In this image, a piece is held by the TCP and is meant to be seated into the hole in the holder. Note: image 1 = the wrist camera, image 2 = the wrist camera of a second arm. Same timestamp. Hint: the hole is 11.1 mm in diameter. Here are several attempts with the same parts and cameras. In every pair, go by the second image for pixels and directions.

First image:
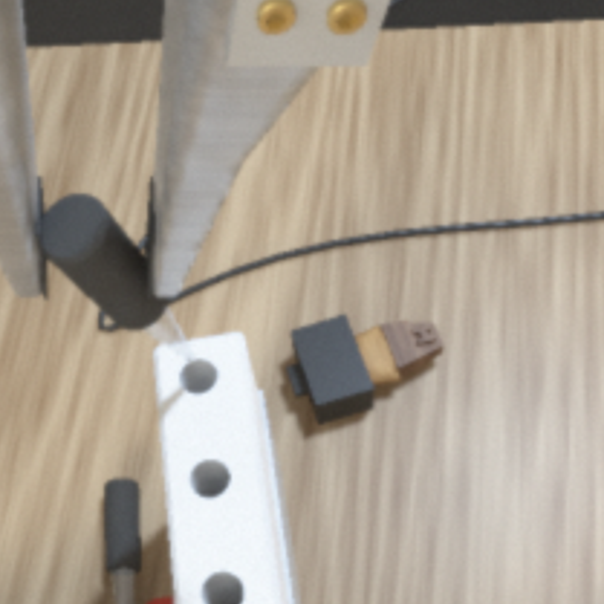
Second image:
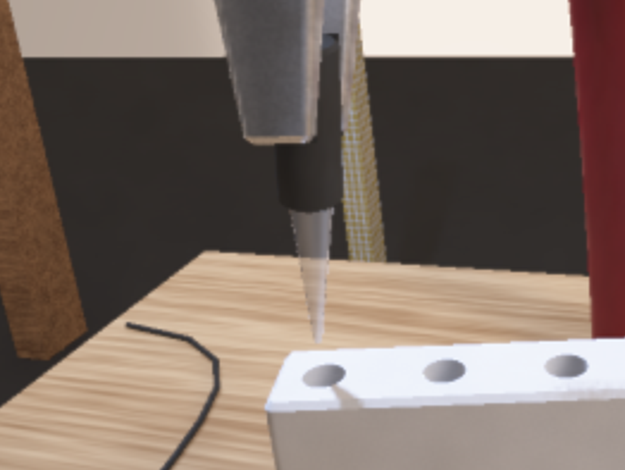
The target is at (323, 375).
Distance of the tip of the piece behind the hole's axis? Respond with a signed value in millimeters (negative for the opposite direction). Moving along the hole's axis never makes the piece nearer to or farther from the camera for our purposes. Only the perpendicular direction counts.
0.1

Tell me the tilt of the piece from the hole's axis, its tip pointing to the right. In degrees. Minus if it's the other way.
-4
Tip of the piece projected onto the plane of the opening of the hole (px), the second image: (322, 375)
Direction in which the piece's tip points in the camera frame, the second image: [-0.04, 0.88, 0.47]
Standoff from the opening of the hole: 10.0 mm

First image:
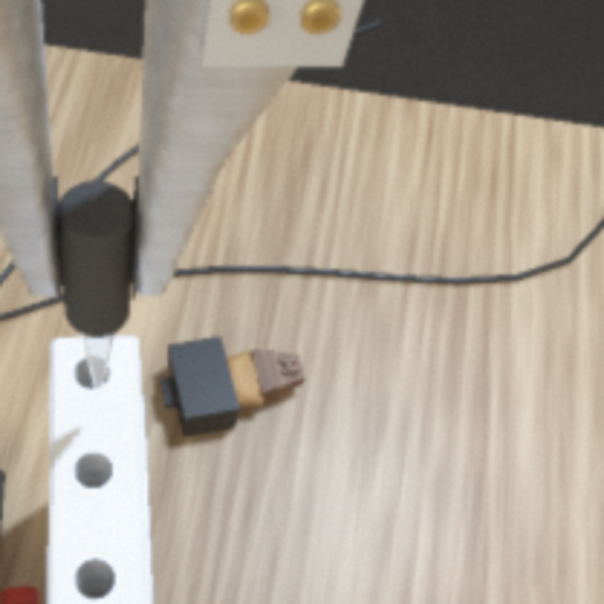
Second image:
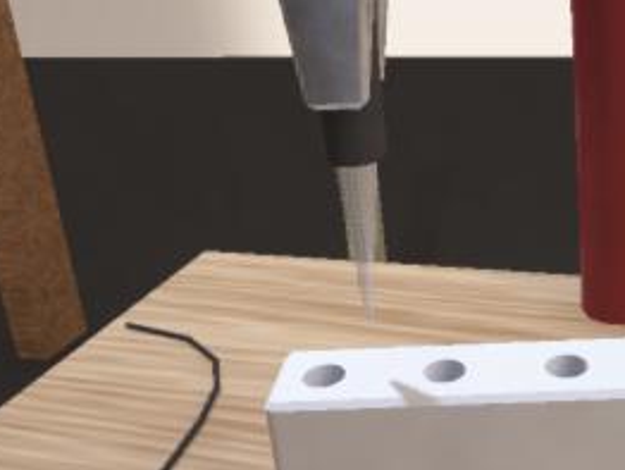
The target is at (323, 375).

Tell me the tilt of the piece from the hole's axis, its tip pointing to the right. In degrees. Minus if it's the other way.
-2
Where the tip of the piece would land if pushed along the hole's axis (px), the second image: (375, 368)
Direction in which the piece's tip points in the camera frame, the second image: [0.04, 0.96, 0.29]
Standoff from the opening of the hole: 14.9 mm

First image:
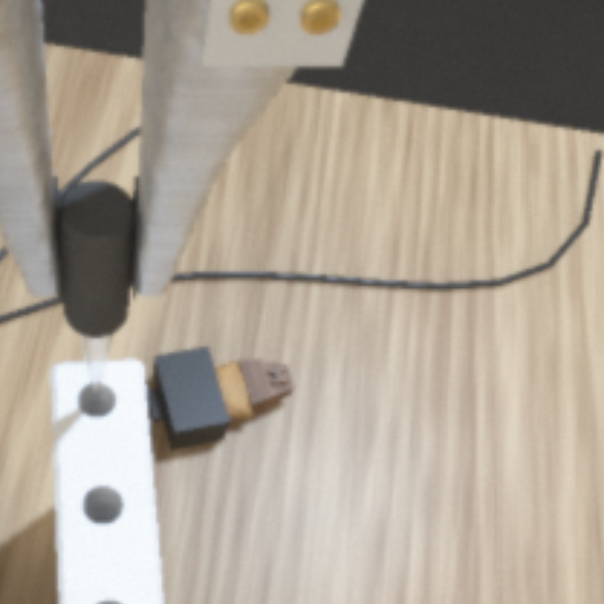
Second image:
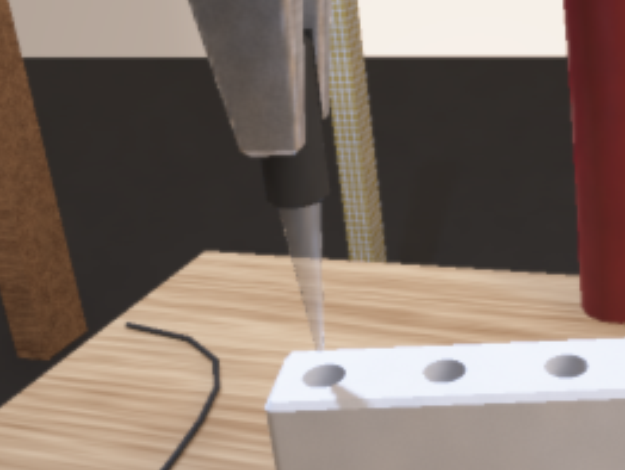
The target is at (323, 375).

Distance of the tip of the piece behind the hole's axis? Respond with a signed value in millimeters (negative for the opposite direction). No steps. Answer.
-0.2

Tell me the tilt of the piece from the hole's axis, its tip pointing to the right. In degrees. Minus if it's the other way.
0
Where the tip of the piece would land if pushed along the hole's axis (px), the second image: (323, 376)
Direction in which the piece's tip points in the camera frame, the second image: [0.07, 0.94, 0.33]
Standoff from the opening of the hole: 7.3 mm

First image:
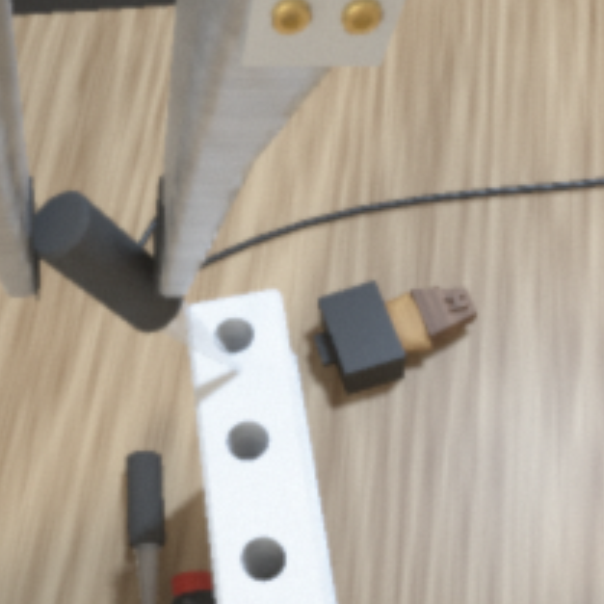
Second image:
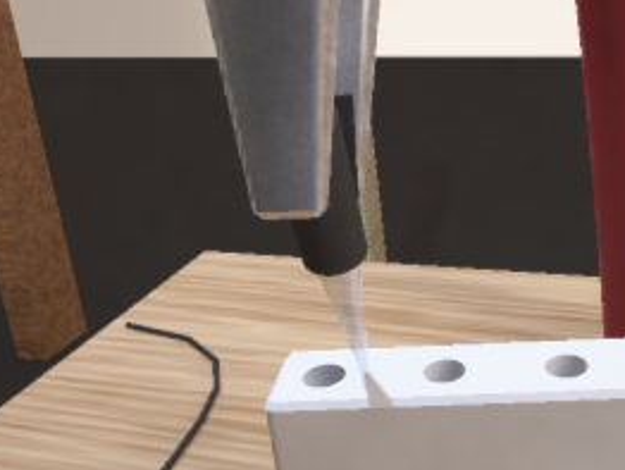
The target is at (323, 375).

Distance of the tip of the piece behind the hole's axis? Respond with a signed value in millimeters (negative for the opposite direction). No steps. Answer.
-2.4

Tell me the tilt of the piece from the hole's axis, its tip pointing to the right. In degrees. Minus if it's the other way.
5
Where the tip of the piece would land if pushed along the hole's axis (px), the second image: (365, 373)
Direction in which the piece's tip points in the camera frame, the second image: [0.08, 0.78, 0.62]
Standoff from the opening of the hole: 0.5 mm
